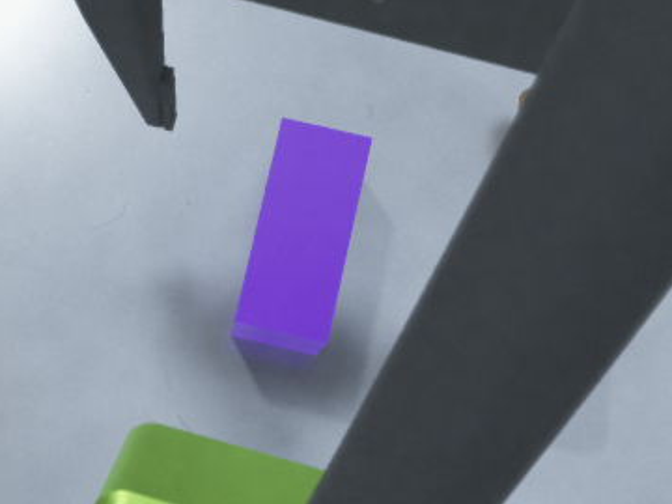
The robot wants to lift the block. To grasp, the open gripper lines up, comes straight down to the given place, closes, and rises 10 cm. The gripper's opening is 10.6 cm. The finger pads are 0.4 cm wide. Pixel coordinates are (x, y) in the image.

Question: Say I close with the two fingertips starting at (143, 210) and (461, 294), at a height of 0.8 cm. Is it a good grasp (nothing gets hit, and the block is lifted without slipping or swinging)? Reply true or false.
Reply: true
